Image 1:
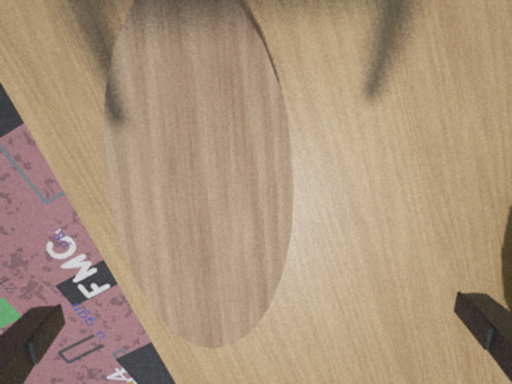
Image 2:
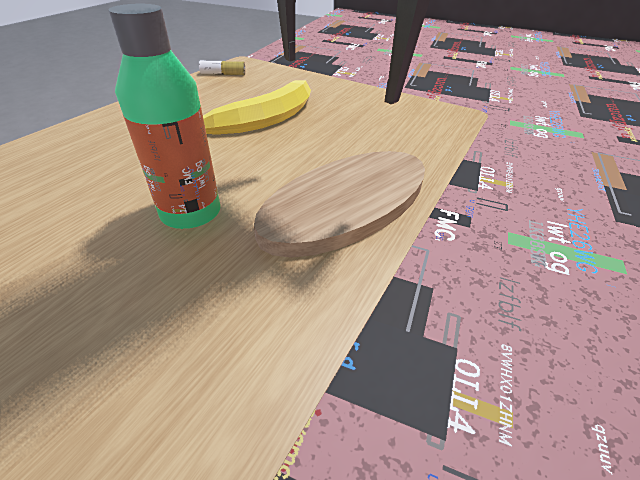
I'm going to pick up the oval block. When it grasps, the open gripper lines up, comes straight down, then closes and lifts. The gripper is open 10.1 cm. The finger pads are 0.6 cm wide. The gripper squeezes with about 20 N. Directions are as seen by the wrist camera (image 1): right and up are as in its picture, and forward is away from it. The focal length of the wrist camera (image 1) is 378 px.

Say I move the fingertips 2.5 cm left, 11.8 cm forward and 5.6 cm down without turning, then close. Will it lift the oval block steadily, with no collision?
No.

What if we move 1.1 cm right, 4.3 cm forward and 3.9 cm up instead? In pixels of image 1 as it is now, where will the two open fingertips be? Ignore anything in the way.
(151, 170) and (422, 163)

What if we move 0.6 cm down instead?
(63, 336) and (454, 324)
